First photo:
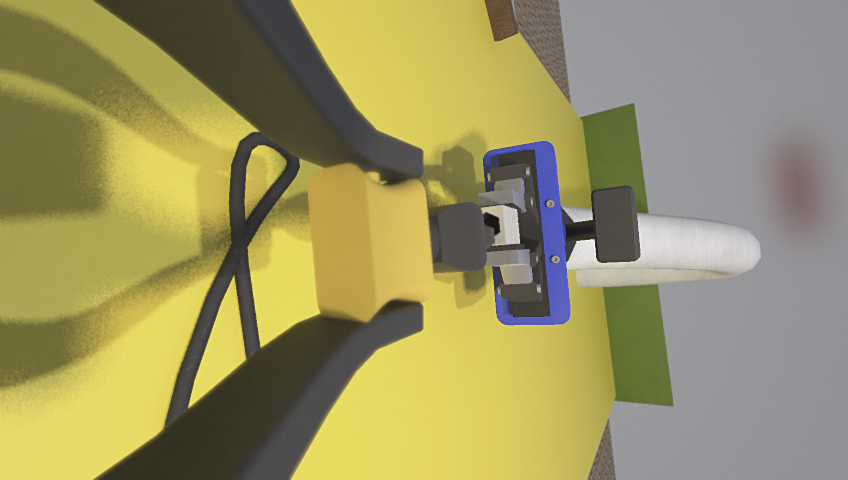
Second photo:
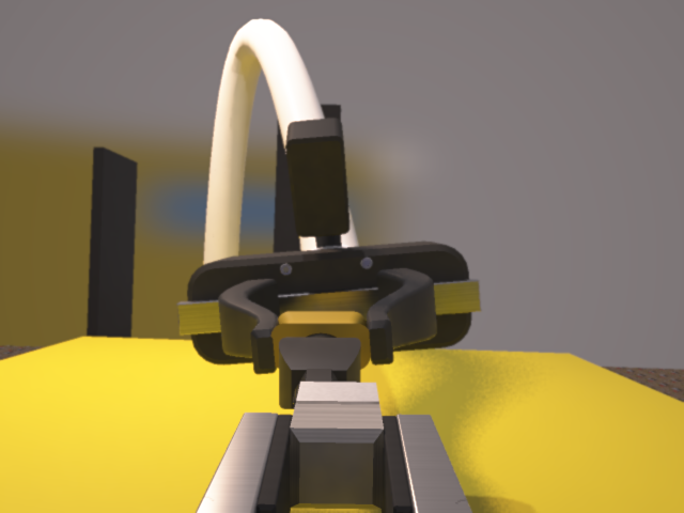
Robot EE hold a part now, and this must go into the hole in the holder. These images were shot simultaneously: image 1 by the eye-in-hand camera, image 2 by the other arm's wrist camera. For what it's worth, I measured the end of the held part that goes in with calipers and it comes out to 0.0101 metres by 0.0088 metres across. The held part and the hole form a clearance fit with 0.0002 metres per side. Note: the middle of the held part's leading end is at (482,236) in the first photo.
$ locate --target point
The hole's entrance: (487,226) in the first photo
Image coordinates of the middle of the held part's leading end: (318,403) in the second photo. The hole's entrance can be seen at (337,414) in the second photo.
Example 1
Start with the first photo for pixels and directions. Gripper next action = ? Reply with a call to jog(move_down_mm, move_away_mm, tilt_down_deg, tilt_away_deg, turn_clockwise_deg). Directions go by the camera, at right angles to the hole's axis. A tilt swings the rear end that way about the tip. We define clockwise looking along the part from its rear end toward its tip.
jog(-3.8, 0.6, -2, -2, 0)
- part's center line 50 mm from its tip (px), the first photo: (408,241)
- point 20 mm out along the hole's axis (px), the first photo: (468,223)
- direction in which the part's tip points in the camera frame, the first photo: [0.47, -0.03, 0.88]
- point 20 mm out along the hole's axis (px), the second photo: (338,382)
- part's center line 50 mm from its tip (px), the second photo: (320,348)
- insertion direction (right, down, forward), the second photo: [0.00, 0.10, -1.00]
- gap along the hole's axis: 6.4 mm
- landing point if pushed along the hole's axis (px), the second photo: (317,415)
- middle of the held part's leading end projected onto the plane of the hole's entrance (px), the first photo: (488,236)
